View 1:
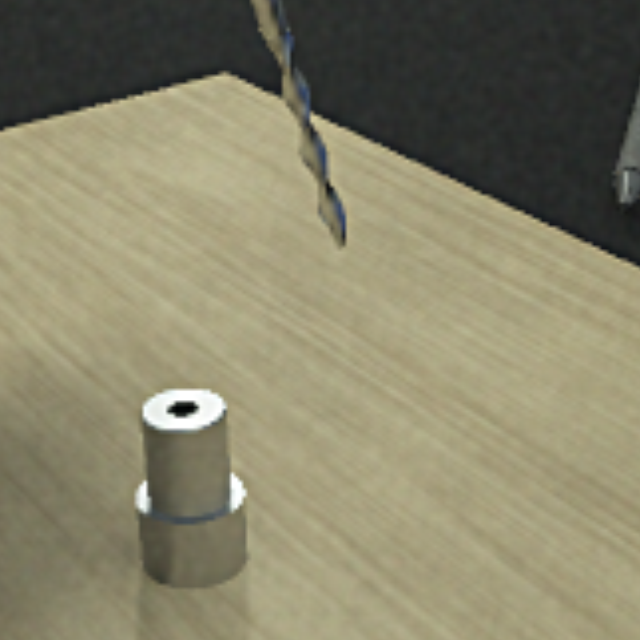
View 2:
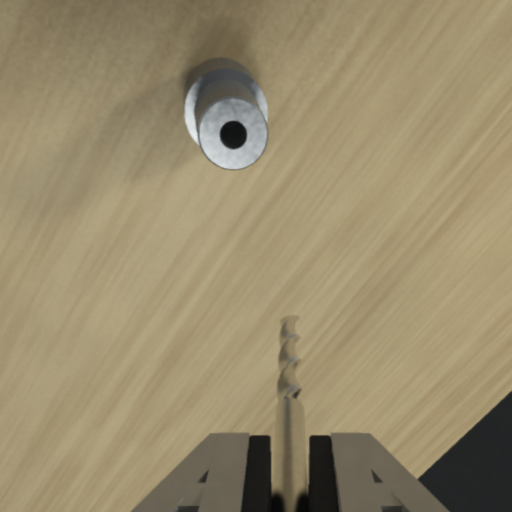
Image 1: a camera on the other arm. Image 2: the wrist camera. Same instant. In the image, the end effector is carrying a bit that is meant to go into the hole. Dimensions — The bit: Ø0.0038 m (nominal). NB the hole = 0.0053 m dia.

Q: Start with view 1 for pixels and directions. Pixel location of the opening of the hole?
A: (183, 408)

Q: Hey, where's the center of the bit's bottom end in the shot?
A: (341, 243)

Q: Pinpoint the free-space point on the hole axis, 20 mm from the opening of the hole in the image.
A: (174, 294)

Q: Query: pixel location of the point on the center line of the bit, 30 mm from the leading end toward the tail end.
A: (284, 57)

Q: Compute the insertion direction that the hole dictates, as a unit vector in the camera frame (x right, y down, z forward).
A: [0.07, 0.84, 0.54]

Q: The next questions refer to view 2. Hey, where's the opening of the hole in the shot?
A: (233, 135)

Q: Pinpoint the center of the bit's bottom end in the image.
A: (290, 319)

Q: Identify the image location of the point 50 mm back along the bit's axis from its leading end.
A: (290, 486)

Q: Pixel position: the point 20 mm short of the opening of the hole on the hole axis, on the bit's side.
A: (244, 168)

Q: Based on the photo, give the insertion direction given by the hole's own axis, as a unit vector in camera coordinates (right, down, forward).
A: [-0.17, -0.60, 0.79]

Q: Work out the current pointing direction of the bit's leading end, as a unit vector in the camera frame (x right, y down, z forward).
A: [0.00, -0.43, 0.90]

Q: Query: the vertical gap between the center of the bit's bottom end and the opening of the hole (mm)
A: 28.7 mm

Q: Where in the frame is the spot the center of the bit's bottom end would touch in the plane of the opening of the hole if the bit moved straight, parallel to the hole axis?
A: (268, 251)

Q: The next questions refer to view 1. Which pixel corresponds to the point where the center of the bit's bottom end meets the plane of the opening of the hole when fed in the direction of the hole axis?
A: (344, 412)

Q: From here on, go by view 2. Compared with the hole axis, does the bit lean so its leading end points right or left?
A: Right

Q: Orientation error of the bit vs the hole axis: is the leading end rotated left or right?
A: Right

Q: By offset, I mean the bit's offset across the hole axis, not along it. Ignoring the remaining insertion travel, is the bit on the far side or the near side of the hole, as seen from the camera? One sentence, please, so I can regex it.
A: It is on the far side.

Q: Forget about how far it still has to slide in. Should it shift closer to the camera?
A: Yes

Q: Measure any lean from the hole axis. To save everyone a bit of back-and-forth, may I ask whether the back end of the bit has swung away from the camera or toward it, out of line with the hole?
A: Toward

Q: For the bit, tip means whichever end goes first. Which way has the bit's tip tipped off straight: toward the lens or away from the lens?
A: Away from the lens, by 14°.
